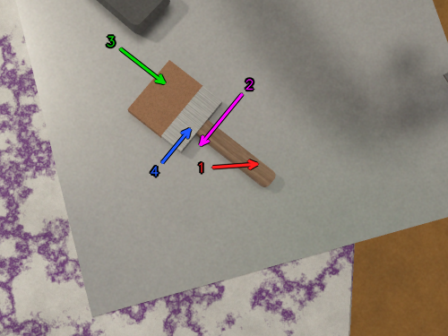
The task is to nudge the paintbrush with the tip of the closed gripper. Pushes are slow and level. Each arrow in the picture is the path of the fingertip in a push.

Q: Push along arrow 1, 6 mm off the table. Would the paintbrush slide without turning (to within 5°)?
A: No.

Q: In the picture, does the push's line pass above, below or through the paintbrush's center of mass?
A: Below it

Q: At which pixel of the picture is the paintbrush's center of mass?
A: [194, 121]
